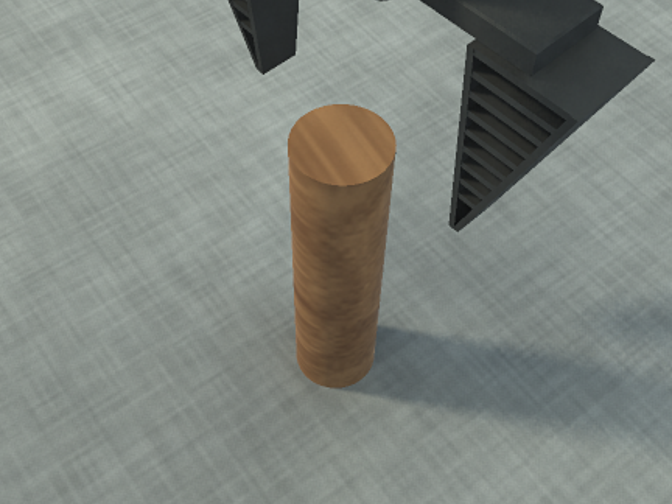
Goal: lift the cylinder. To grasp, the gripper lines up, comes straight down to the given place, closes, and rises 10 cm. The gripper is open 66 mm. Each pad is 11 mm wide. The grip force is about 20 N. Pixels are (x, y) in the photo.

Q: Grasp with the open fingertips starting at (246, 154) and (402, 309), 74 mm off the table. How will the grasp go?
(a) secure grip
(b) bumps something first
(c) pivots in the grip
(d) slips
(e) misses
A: a
